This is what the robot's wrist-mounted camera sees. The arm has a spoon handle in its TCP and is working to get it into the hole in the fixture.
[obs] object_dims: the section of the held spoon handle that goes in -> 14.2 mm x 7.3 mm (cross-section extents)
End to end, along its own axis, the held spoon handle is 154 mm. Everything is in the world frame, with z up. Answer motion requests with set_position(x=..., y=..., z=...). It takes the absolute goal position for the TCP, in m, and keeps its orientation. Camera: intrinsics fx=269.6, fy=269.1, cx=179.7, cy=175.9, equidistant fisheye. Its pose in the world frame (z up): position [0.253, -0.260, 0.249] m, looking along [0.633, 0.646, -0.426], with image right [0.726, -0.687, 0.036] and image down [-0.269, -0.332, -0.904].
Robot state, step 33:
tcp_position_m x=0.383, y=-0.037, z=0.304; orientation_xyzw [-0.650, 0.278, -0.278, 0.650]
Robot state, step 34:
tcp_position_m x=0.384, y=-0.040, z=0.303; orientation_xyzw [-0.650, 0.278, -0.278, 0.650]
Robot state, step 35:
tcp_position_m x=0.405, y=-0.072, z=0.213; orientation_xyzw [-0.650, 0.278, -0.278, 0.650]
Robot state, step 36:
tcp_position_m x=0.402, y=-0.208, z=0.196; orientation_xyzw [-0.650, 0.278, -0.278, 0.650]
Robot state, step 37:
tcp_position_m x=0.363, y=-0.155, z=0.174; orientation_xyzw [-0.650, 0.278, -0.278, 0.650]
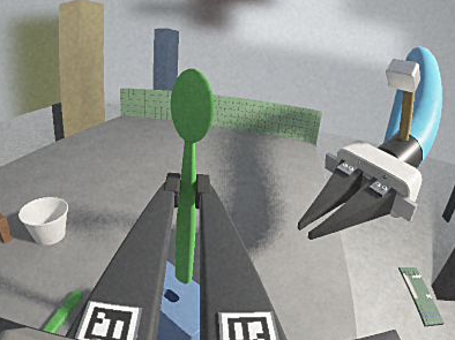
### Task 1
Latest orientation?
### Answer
[-0.650, 0.278, -0.278, 0.650]

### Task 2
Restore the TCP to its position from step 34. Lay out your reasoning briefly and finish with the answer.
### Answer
Now at x=0.363, y=-0.155, z=0.174
Move by x=0.021, y=0.115, z=0.129
x: 0.363 + 0.021 = 0.384
y: -0.155 + 0.115 = -0.040
z: 0.174 + 0.129 = 0.303
=> set_position(x=0.384, y=-0.040, z=0.303)

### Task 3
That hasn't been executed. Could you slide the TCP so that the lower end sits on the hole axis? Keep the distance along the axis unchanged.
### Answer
set_position(x=0.353, y=-0.151, z=0.174)
